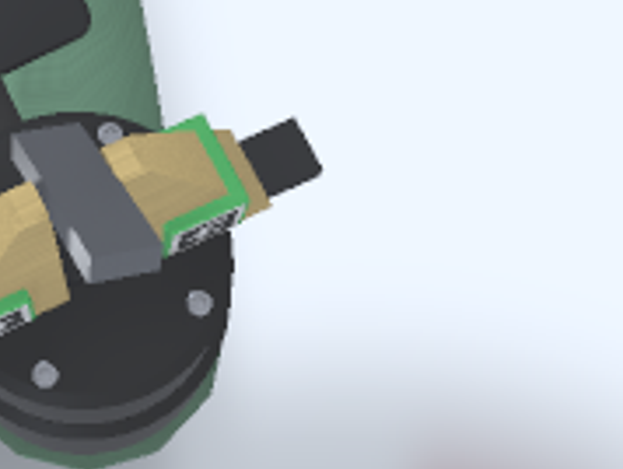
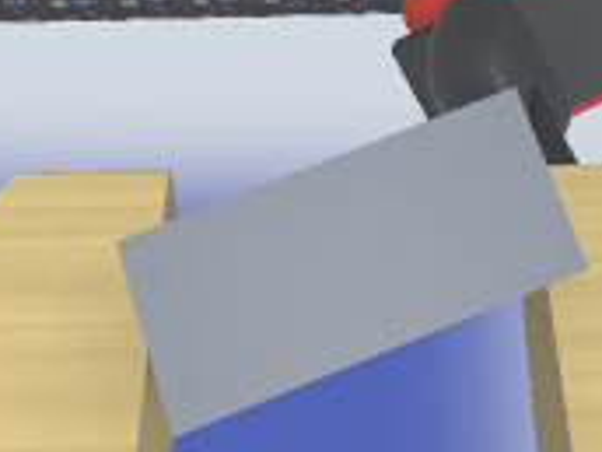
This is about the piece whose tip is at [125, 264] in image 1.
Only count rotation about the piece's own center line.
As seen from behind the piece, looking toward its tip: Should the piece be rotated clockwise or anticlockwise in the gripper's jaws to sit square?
clockwise

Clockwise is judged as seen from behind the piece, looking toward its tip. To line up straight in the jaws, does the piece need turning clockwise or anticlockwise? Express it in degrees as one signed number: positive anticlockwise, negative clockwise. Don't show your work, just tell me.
-19.6

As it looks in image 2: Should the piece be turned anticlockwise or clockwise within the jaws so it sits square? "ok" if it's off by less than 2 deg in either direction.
clockwise
